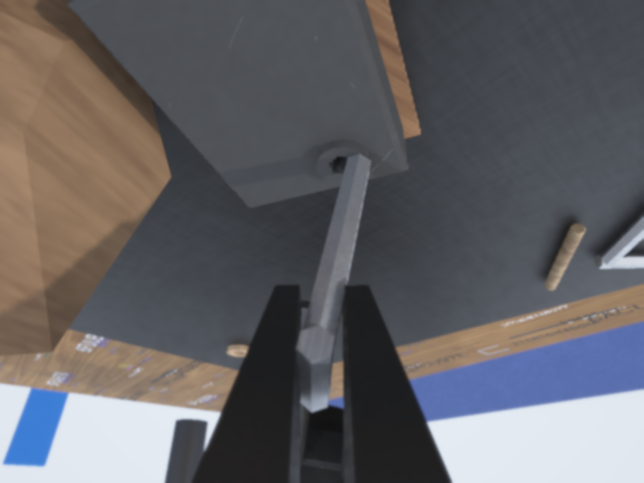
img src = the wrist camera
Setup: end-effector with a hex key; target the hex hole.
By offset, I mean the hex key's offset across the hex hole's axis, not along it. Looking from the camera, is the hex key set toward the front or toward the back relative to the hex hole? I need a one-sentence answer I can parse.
It is set toward the front.
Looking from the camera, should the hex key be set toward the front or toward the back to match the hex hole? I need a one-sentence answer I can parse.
It should be set toward the back.
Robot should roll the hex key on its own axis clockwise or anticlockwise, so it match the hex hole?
anticlockwise
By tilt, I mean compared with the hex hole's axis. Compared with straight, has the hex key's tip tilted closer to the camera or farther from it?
Farther from the camera.
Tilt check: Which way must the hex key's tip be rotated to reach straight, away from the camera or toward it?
The tip must be rotated 11° toward the camera.
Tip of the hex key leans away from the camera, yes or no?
Yes
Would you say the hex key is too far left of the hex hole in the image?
No
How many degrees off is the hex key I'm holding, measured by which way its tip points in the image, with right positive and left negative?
10°
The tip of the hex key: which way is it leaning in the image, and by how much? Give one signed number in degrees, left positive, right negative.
-10°
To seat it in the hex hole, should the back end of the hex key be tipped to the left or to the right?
right
